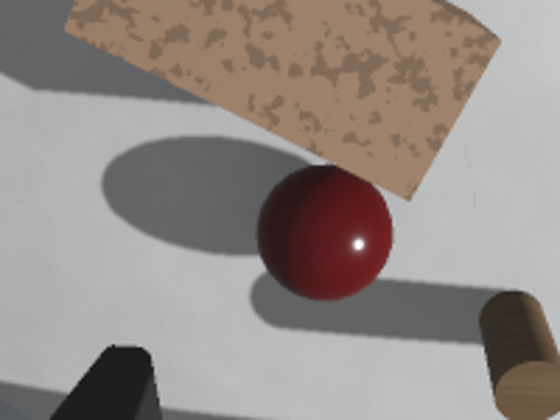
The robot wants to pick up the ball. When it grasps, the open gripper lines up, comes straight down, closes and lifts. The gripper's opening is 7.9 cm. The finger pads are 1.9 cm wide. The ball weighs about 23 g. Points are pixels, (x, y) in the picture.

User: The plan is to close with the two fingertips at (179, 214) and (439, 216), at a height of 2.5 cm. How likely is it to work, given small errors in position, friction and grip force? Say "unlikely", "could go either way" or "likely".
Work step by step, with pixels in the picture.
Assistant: Way in: clear.
The fingers overlap it by 1.7 cm from their tips.
Width at the pads: 4.0 cm
Once gripped, the pads press on it about 10° from head-on.
Weight: about 23 g
Center of mass: (324, 232), 0.8 cm horizontally from the middle of where it's gripped
The pads can hold that.
Answer: likely
